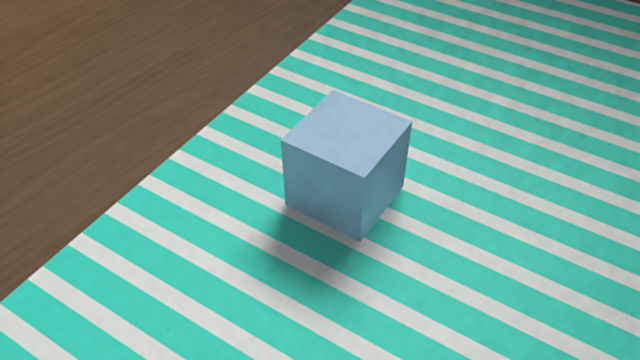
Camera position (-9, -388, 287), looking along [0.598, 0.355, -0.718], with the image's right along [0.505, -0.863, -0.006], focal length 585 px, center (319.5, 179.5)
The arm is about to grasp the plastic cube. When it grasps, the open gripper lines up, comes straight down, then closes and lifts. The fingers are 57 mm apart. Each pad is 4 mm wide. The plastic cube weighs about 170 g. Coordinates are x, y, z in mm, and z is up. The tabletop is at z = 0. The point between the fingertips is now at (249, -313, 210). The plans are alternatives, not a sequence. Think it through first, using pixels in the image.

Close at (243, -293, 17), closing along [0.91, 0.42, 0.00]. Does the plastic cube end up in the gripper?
Open fingertips: (392, 209) and (392, 146)
Their height above the table: 17 mm
Way in: clear.
The fingers overlap it by 40 mm from their tips.
They meet a corner or a slope.
That's too steep for friction to hold.
Answer: No

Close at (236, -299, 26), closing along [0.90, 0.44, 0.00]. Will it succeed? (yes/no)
Open fingertips: (398, 210) and (396, 145)
Their height above the table: 26 mm
Way in: clear.
The fingers overlap it by 31 mm from their tips.
They meet a corner or a slope.
That's too steep for friction to hold.
Answer: no
